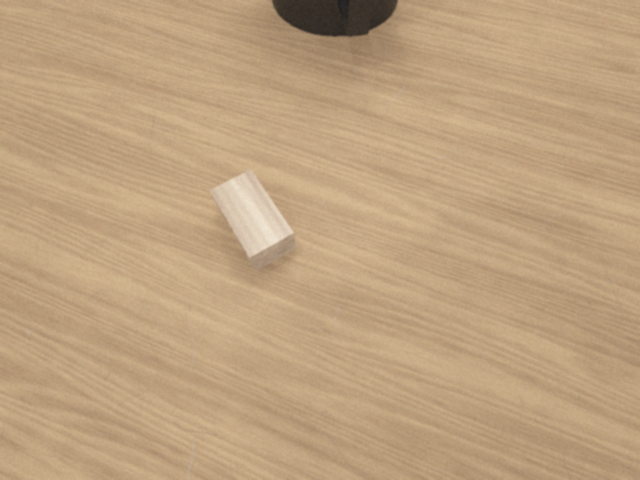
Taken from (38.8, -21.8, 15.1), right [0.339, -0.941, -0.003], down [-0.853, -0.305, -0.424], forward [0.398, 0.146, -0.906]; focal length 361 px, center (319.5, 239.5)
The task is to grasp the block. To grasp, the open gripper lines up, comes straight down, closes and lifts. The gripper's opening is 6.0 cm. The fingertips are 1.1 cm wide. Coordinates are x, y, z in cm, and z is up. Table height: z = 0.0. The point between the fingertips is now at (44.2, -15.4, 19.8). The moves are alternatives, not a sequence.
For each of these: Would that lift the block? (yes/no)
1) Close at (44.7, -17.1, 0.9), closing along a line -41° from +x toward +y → yes
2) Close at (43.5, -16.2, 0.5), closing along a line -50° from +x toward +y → yes
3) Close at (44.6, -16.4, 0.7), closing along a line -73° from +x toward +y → yes
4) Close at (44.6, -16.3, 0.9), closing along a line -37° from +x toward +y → yes
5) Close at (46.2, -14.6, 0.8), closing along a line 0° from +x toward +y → no
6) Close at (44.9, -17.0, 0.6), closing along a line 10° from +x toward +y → yes
